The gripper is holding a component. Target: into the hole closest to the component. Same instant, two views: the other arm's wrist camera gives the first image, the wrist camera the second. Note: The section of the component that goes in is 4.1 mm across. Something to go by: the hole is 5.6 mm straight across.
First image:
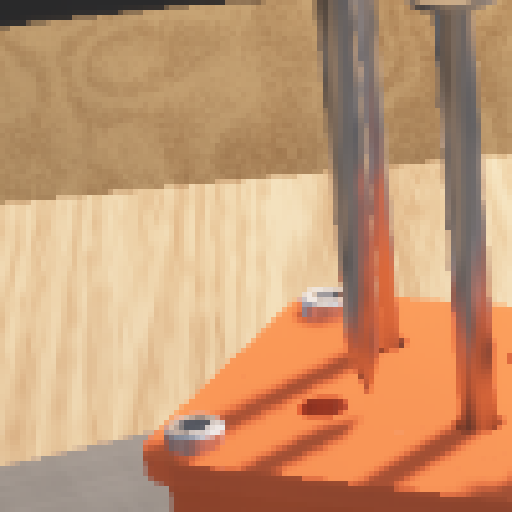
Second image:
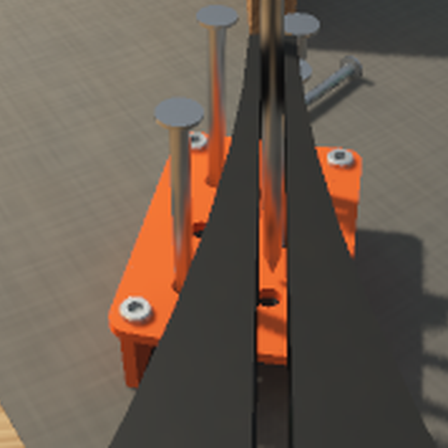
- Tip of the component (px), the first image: (367, 392)
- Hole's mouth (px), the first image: (322, 407)
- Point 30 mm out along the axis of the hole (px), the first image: (300, 148)
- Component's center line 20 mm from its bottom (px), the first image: (352, 217)
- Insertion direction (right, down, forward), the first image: [0.10, 0.90, 0.42]
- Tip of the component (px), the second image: (272, 271)
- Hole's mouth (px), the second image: (268, 297)
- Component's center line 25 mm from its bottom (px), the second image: (272, 188)
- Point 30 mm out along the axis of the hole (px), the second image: (273, 194)
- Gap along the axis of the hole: 2.3 mm
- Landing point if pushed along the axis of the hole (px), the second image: (272, 279)
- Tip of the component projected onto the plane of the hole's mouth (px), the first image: (369, 411)
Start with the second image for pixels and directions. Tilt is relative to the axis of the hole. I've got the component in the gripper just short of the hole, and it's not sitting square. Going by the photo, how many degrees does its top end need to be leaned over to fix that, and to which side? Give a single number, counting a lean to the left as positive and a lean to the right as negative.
-2°
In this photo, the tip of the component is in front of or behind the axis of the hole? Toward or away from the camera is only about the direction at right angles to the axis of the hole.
Behind
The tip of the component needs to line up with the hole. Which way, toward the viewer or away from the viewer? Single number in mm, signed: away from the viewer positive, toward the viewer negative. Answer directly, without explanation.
-5.5
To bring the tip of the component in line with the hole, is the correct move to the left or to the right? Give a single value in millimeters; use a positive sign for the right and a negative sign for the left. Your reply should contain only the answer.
-0.6
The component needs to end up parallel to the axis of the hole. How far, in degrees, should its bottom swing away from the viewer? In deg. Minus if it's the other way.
-1
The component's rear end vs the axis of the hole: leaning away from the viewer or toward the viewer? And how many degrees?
1° toward
